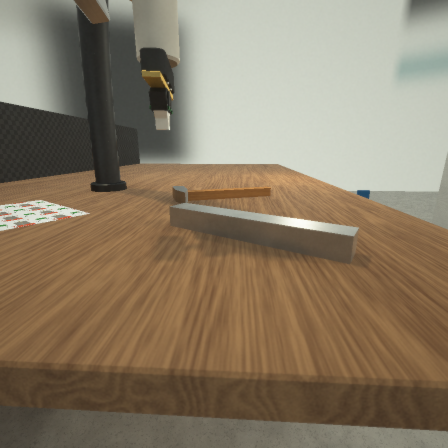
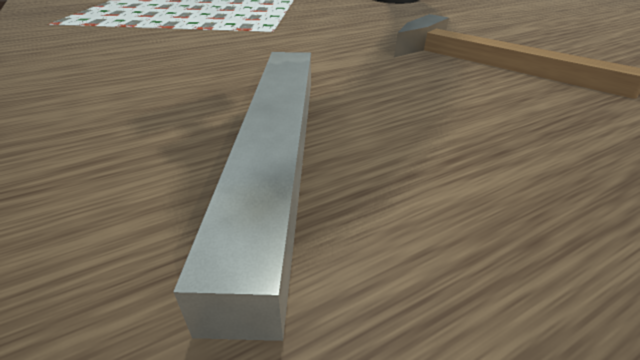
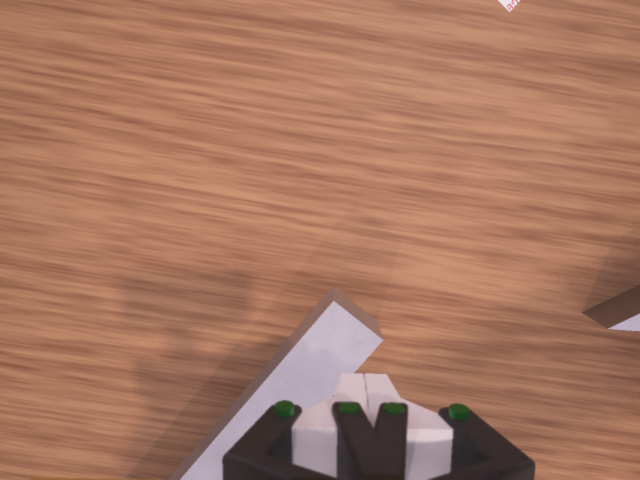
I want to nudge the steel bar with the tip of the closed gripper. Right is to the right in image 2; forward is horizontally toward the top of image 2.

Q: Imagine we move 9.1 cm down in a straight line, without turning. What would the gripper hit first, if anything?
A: Nothing
